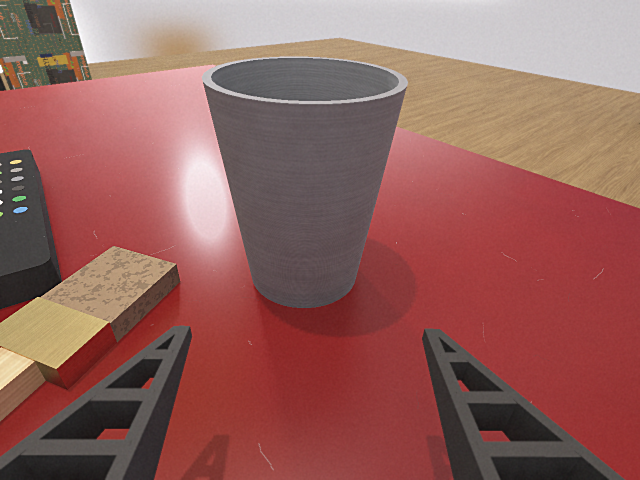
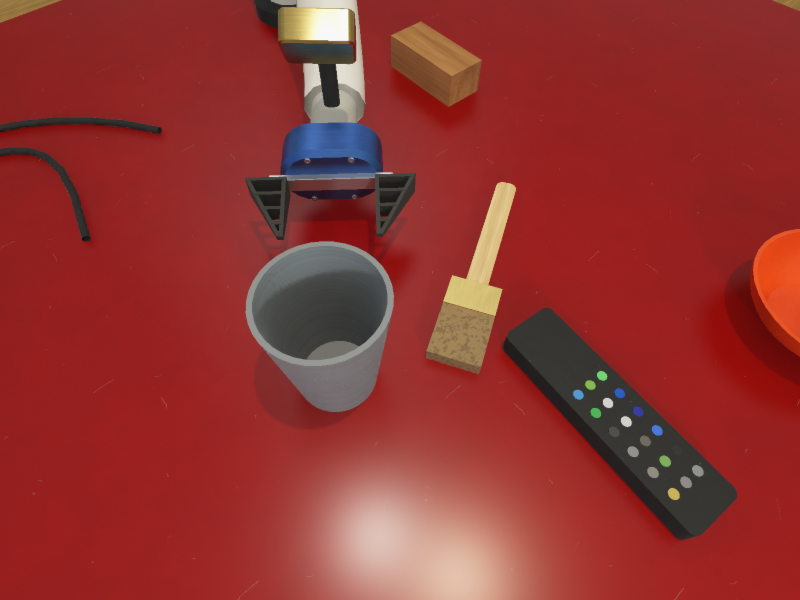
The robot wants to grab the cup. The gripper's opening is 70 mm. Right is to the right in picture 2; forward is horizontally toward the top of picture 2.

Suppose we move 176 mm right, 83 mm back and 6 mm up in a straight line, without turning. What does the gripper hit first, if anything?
Nothing
